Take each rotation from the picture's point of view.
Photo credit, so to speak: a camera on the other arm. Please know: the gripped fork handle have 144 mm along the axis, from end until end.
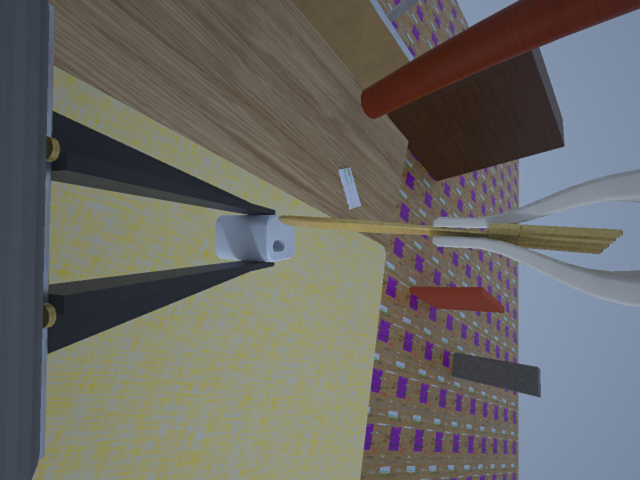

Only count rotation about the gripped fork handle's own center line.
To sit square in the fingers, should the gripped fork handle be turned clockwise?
no
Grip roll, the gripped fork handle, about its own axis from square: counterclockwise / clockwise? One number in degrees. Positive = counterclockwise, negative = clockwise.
-27
